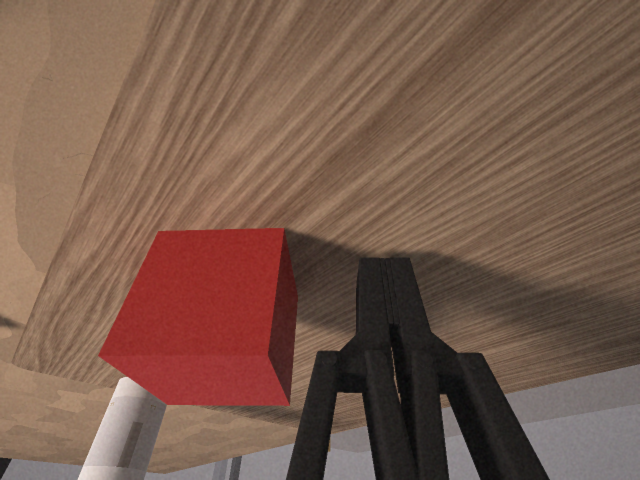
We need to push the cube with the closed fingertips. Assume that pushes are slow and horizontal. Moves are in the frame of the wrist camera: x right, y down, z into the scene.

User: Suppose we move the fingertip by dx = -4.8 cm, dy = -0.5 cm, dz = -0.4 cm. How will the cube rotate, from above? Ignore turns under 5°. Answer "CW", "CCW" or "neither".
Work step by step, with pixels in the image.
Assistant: The push goes from (381, 271) to (265, 260).
In the image, it goes mostly left.
The center of mass is at (224, 318). Projected to the push's height, it's at (233, 282).
The push's line passes above the center of mass.
Pushing left, above the center of mass, turns it counterclockwise.
Answer: CCW

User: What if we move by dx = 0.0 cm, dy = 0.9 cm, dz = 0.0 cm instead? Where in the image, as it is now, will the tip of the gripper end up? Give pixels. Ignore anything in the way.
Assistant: (381, 292)
